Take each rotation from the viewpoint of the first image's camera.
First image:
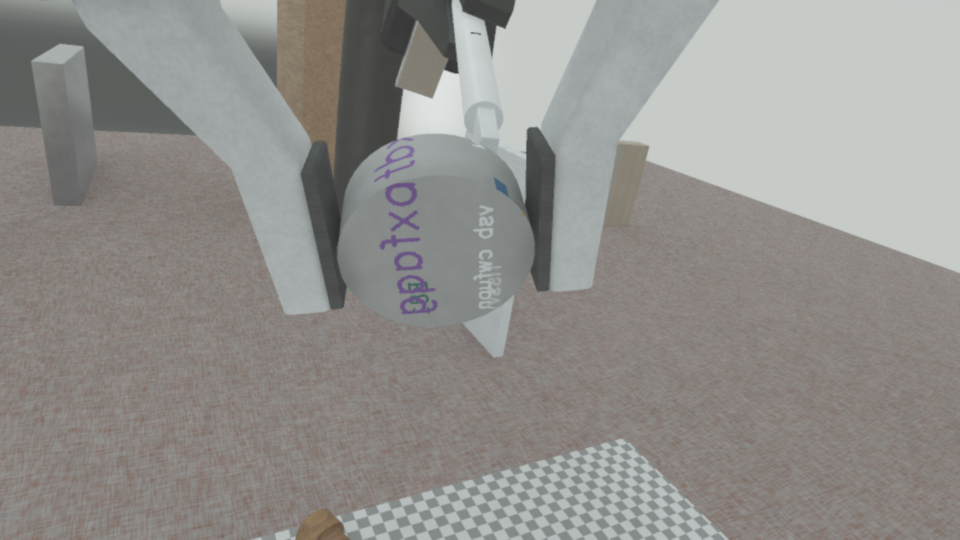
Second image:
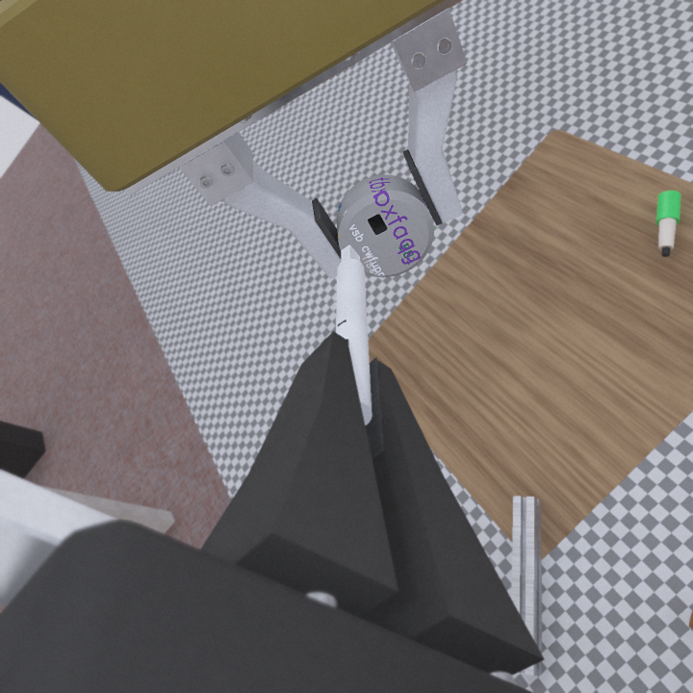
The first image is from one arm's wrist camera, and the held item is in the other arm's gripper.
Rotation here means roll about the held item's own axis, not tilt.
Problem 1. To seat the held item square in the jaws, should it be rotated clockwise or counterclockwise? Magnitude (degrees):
13° clockwise

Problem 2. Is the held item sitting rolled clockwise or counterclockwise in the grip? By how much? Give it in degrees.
13° counterclockwise
